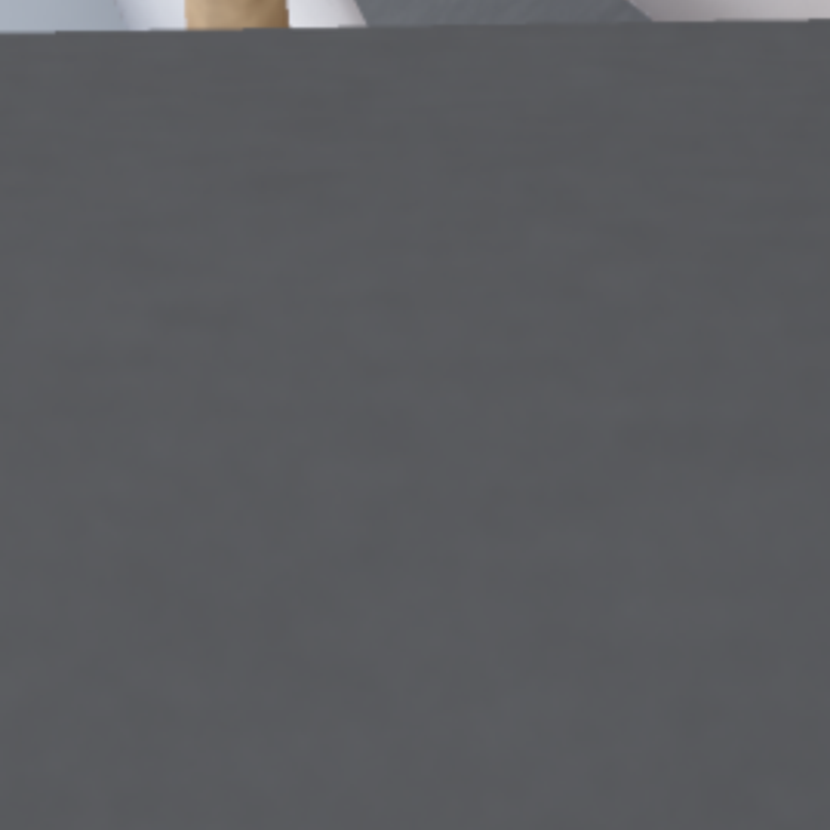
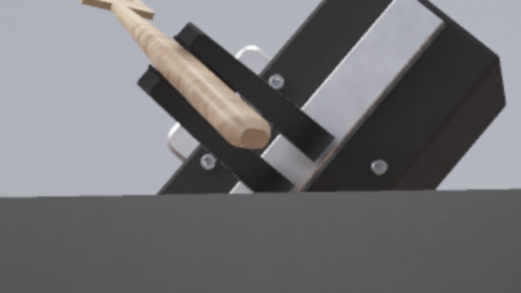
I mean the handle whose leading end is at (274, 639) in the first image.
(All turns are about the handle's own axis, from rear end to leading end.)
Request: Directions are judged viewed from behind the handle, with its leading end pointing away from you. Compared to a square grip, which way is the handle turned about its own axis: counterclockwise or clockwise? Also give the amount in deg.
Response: clockwise, 27.5 deg

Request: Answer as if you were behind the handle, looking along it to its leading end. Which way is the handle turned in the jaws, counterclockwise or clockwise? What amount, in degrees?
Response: clockwise, 27.5 deg

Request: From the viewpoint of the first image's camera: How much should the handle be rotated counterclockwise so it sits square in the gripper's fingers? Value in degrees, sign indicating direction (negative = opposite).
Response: 27.5
